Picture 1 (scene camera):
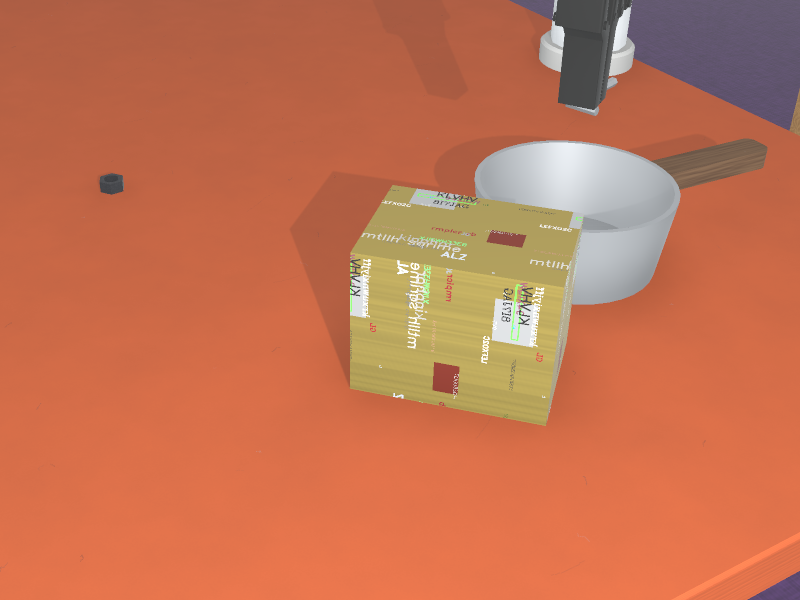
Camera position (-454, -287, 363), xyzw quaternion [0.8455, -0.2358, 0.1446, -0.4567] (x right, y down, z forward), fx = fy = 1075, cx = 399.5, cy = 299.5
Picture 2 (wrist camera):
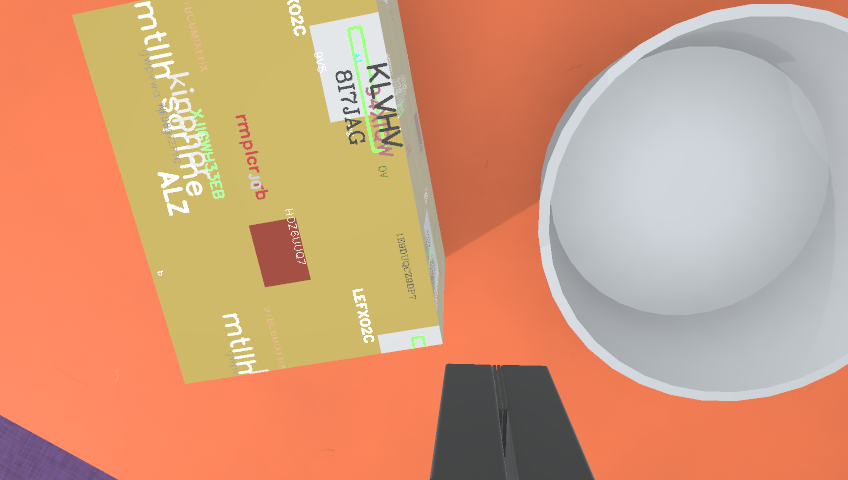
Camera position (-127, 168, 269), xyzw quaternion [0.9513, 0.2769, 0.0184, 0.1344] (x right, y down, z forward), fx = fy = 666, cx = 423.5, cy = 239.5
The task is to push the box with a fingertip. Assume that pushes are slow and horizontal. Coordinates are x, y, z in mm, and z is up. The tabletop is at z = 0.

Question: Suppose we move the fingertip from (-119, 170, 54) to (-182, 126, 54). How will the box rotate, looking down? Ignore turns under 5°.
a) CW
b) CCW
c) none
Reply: b
